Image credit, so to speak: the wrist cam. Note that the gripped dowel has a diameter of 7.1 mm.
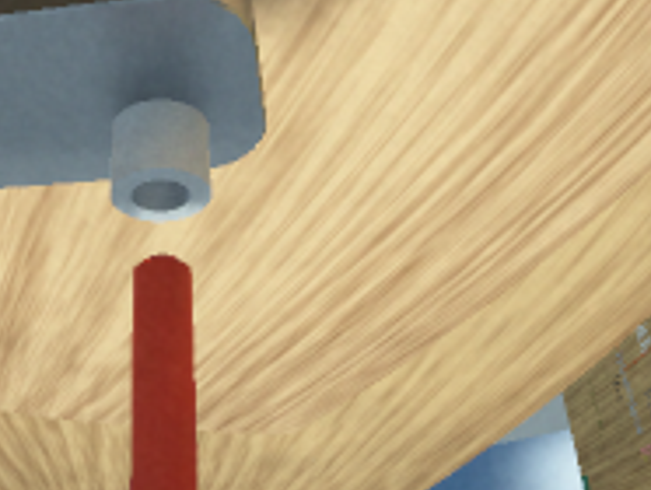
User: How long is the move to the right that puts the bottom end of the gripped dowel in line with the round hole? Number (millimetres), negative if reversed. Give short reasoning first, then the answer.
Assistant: Tip at (162, 262), round hole at (160, 196)
Gap along the axis ≈ 12.0 mm
Pushed straight in, it lands at (161, 182)
Its miss has a component of 0.6 px to the right
Scale that way ≈ 7.58 px/mm
Offset = 0.6 / 7.58 = 0.1 mm
Final answer: -0.1
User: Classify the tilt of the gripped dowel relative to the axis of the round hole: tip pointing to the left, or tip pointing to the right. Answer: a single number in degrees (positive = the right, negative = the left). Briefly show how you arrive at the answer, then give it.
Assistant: Tip at (162, 262)
20 mm back along its center line: (163, 418)
If it were straight, that would be at (163, 418)
The difference has a component of 0.0 px to the left
At about 9.2 px/mm, that's 0.0 / 9.2 = 0.0 mm
Its back end leans asin(0.0 / 20) = 0° that way
Final answer: 0
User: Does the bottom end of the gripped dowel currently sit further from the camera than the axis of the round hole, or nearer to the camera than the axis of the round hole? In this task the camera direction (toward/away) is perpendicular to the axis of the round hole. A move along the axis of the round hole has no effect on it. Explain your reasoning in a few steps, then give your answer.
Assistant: Tip at (162, 262), round hole at (160, 196)
Gap along the axis ≈ 12.0 mm
Pushed straight in, it lands at (161, 182)
Its miss has a component of 14.0 px nearer to the camera
Scale that way ≈ 4.03 px/mm
Offset = 14.0 / 4.03 = 3.5 mm
Final answer: Nearer
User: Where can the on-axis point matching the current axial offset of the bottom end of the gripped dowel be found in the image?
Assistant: (161, 275)
